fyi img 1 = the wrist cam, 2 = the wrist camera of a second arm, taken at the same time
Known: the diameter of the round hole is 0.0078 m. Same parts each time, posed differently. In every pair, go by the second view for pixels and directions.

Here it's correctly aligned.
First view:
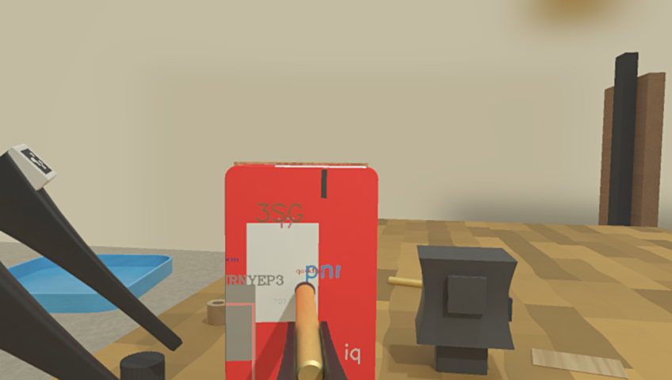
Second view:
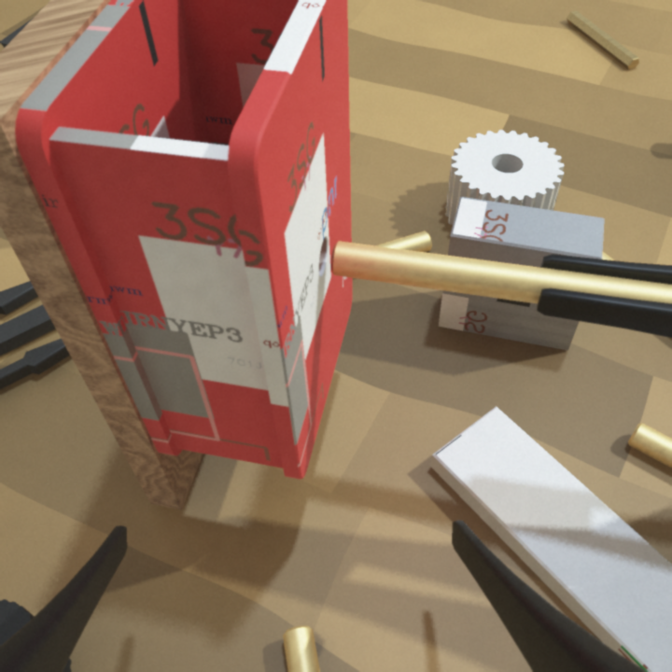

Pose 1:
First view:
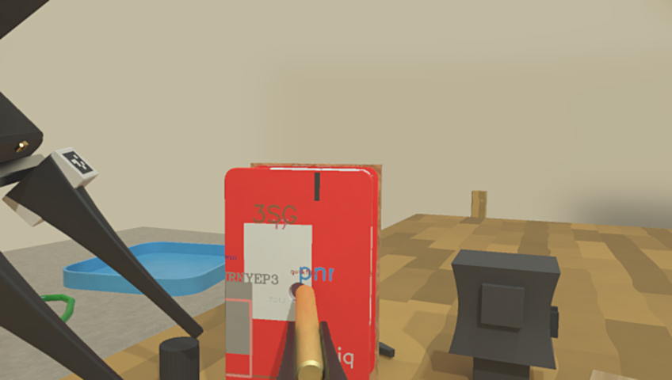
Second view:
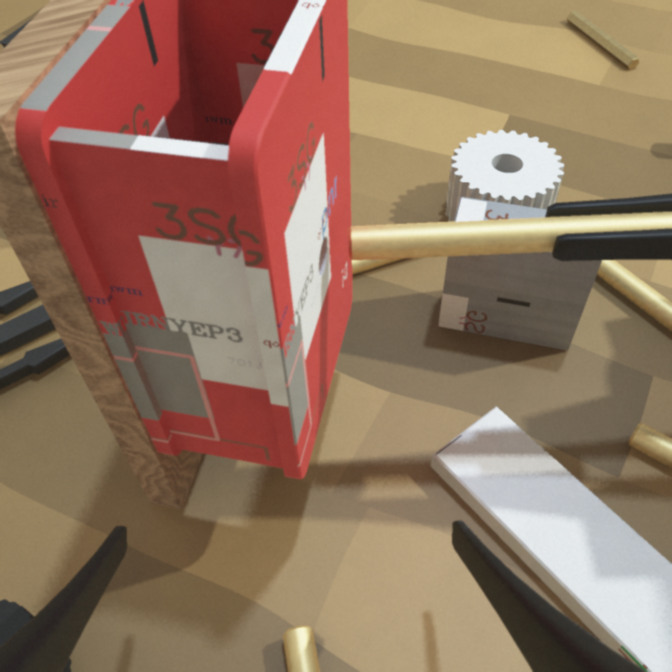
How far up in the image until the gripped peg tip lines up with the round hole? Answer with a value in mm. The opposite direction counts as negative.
-3.2

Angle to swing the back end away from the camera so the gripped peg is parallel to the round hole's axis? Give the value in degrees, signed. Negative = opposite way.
-9

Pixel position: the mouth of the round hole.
[323, 256]

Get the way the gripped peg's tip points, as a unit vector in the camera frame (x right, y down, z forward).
[-1.00, 0.04, 0.03]

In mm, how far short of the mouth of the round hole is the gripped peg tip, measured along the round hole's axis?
4.4 mm
